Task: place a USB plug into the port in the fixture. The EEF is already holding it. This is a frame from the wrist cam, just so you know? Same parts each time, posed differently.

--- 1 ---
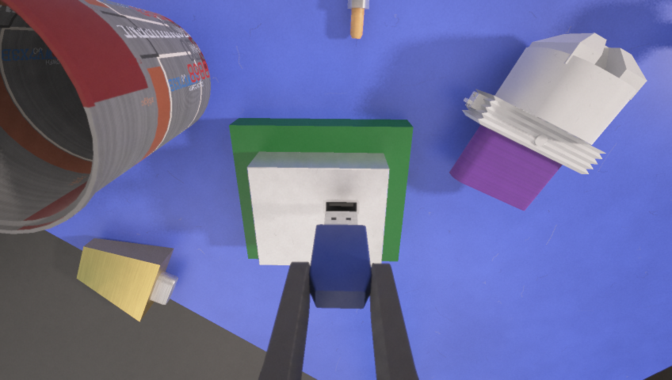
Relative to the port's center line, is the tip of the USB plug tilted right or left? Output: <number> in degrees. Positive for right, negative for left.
0.0
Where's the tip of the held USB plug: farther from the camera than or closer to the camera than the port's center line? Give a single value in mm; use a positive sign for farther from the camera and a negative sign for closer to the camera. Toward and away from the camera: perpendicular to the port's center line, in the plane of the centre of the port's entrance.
0.0
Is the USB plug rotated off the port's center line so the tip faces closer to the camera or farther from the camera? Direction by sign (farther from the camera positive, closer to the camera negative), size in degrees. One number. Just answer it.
0.0
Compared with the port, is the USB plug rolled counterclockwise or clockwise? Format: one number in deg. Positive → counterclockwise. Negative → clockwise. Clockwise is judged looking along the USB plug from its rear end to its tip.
0.0
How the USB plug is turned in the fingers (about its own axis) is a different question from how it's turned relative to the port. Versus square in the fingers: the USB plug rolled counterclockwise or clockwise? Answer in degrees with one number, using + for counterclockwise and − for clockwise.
0.0

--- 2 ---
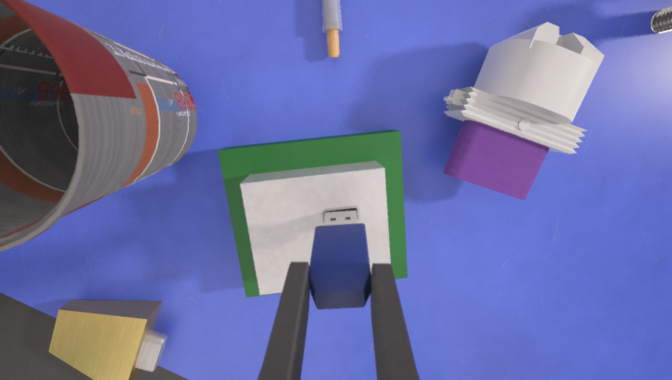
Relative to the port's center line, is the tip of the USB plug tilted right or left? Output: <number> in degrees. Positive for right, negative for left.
7.2
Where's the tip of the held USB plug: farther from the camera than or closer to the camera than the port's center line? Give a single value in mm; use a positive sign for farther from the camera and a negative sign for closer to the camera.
-0.2
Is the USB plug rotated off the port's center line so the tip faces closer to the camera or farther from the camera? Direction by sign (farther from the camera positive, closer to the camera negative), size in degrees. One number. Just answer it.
-10.5
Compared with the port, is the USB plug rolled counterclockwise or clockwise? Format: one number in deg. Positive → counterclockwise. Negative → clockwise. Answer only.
-0.5
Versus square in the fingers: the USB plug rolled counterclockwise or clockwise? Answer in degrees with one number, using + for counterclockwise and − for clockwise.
5.3

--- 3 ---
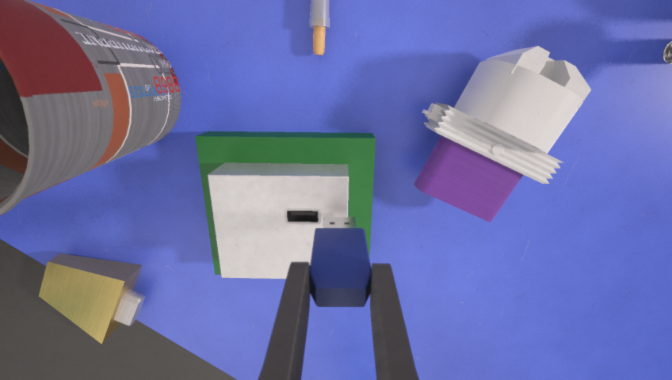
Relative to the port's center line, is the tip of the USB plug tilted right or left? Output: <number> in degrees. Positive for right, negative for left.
-1.4
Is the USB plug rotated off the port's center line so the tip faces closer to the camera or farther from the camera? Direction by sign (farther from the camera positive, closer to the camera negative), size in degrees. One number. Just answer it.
-1.6
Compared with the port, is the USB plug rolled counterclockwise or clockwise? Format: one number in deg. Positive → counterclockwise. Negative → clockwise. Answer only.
0.0
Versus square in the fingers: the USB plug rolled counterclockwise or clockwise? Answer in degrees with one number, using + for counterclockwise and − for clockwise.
0.0

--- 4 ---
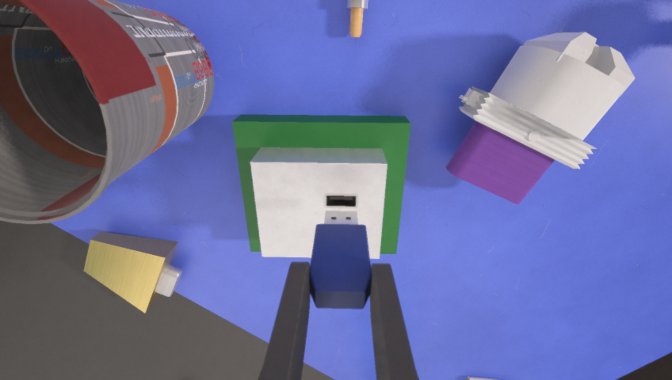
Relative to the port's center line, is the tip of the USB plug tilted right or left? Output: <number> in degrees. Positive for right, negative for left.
0.0
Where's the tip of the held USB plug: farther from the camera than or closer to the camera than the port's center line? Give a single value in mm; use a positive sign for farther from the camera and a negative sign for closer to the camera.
-0.1
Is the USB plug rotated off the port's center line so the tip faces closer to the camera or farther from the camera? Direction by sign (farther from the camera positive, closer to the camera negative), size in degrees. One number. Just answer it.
0.0
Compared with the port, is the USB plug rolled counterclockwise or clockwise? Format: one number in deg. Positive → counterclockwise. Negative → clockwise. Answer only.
0.0
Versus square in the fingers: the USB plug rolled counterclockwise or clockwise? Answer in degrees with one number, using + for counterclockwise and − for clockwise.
0.0

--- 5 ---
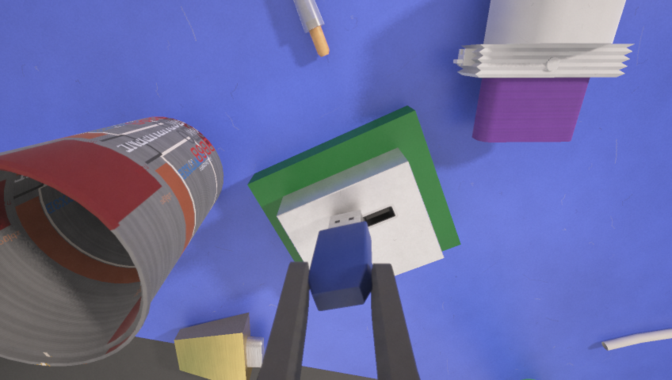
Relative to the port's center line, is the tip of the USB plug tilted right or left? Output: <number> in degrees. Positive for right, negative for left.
5.9
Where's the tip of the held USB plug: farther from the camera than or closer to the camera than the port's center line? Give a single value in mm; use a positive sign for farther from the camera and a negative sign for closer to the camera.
-3.6
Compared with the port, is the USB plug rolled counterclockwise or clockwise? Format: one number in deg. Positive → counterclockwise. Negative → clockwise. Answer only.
-7.8
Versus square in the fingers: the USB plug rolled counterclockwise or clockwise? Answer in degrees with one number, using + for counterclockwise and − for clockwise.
16.7

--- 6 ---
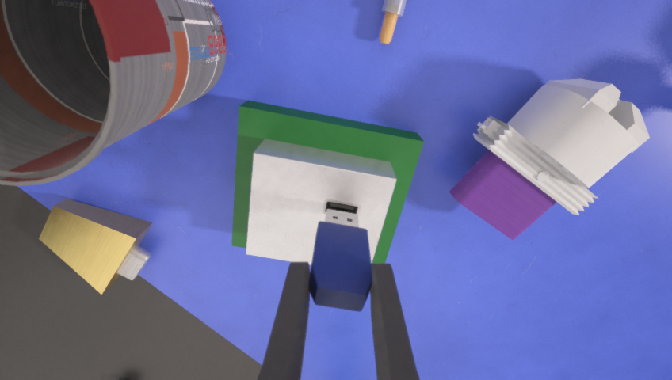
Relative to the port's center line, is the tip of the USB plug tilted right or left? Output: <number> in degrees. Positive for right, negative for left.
0.2
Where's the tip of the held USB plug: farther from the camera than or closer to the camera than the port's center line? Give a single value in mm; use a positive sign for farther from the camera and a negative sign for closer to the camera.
0.2
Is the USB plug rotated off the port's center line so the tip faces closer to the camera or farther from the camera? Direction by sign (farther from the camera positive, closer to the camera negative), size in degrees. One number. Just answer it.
0.0
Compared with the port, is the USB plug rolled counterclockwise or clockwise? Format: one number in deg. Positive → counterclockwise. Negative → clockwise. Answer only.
0.0
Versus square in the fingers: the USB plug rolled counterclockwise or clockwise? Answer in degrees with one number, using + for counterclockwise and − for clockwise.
-10.4

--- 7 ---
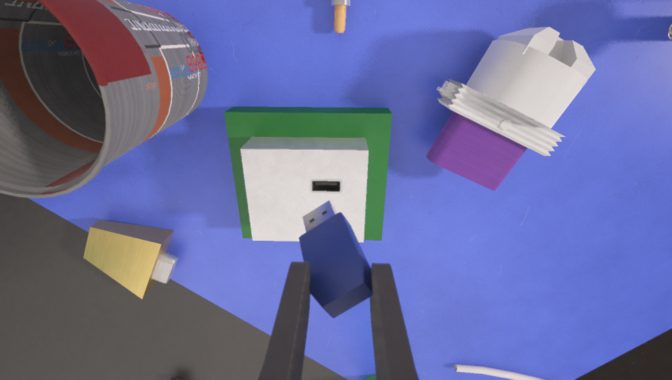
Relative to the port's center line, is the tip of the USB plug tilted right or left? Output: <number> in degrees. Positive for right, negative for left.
-14.8
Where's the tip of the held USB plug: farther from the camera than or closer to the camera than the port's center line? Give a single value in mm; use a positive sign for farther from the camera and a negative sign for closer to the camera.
0.3
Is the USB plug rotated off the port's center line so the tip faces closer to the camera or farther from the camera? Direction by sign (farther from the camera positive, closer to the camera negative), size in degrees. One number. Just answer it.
-2.1
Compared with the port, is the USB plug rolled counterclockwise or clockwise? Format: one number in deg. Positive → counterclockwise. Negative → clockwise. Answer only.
30.3
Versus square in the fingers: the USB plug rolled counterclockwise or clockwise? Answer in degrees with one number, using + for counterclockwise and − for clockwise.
29.8

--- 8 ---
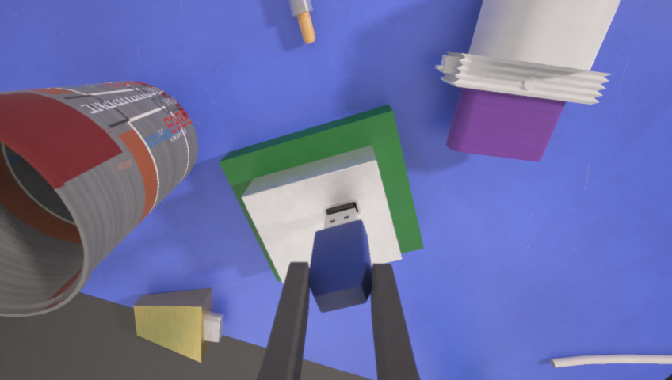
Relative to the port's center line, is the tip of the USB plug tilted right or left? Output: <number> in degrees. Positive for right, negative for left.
0.0
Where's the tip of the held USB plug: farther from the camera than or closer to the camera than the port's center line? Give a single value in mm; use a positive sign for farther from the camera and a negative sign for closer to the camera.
0.0
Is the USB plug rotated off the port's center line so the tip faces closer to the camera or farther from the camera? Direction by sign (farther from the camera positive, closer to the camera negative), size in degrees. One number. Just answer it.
0.0
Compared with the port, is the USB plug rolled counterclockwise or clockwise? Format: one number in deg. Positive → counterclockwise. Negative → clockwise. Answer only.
1.4
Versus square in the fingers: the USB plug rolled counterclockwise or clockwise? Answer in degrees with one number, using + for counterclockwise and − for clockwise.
18.6
